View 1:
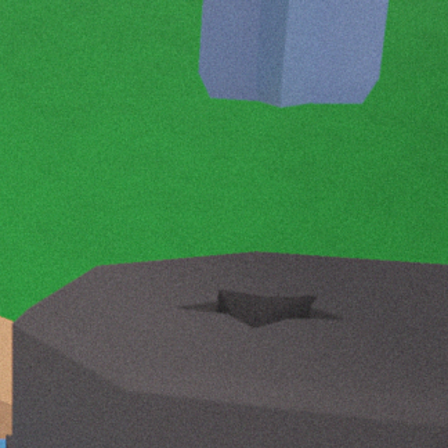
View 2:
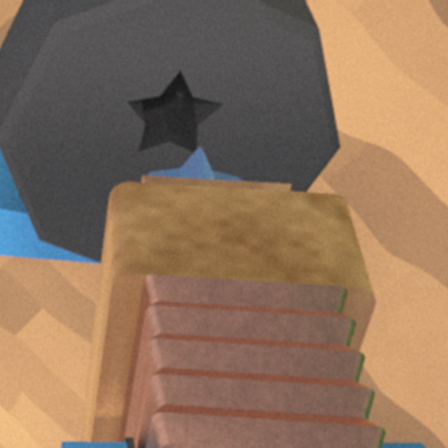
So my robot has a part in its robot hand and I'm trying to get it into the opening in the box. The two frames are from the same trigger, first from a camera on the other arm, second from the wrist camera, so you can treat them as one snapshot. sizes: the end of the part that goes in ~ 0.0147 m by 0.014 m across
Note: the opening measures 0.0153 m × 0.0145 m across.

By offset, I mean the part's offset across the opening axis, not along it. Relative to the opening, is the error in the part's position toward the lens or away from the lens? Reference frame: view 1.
Away from the lens
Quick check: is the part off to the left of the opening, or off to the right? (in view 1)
It's off to the right.
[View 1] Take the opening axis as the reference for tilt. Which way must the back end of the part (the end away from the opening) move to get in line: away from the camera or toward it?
Away from the camera
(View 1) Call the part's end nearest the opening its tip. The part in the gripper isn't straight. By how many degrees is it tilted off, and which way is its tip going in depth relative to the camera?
3°, tip away from the camera
